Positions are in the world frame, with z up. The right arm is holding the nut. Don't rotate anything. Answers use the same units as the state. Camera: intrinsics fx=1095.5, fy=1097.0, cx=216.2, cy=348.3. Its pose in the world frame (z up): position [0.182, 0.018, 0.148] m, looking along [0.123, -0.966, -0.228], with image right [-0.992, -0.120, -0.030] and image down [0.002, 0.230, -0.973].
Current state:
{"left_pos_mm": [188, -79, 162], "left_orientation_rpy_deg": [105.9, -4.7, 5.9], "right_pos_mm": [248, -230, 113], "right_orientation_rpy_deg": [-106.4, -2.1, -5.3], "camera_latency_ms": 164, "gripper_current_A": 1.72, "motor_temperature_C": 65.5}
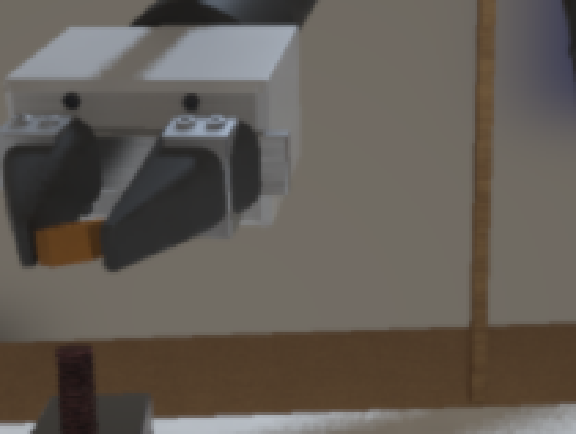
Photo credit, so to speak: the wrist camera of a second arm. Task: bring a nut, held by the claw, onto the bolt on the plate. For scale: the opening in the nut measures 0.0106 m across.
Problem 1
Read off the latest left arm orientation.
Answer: [105.9, -4.7, 5.9]

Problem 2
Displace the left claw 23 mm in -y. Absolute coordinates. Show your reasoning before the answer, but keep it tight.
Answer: Now at [188, -79, 162]
Move by [0, -23, 0]
x: 188 + 0 = 188
y: -79 - 23 = -102
z: 162 + 0 = 162
Answer: [188, -102, 162]
